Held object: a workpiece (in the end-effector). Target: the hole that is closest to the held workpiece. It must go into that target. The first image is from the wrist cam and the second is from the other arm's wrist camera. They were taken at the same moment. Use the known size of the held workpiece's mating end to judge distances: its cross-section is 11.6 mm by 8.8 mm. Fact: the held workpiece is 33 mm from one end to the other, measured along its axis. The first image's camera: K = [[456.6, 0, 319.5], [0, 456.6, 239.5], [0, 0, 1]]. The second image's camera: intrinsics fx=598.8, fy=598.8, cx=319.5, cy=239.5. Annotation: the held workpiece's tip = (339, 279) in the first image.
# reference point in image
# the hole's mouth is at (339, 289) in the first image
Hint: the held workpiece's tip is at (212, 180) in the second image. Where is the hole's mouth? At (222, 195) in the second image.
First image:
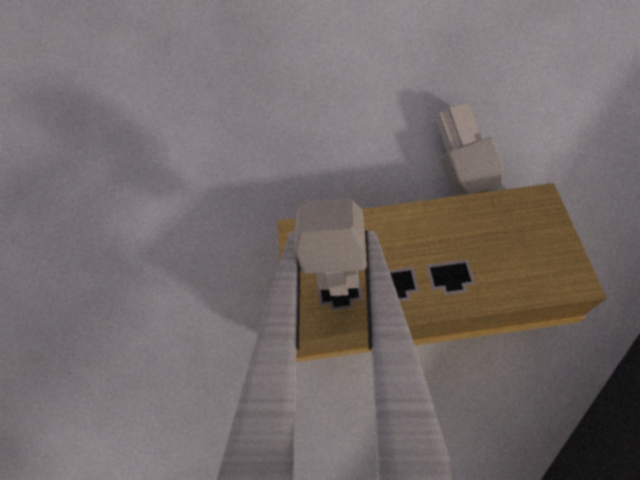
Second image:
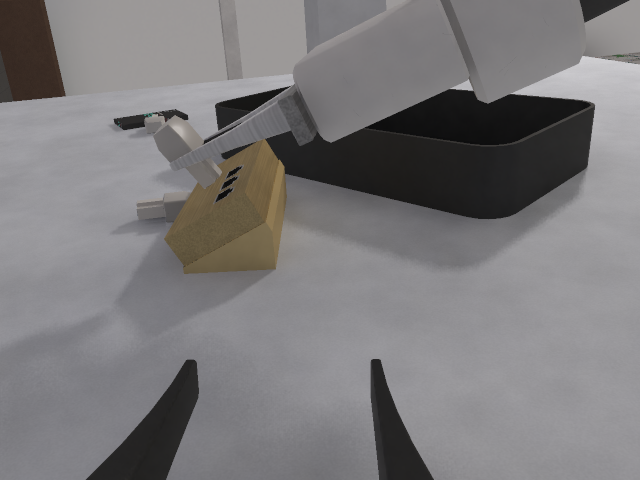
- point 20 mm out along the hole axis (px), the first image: (338, 262)
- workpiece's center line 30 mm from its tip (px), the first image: (327, 221)
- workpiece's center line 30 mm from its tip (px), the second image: (168, 130)
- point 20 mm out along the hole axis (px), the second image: (198, 159)
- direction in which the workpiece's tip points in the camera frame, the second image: [0.59, 0.71, 0.38]
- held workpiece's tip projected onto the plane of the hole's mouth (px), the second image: (222, 195)
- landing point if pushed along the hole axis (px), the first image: (339, 290)
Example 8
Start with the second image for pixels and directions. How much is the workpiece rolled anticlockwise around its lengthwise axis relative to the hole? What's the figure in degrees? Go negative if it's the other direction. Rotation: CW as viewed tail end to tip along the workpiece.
-7.3
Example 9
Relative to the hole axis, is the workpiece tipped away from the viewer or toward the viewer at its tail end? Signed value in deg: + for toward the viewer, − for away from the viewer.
1.9
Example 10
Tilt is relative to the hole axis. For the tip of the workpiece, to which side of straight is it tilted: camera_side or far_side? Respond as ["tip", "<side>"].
["tip", "far_side"]
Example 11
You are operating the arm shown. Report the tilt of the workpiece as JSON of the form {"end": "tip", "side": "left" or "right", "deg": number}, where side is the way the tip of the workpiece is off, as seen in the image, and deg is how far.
{"end": "tip", "side": "right", "deg": 6.9}
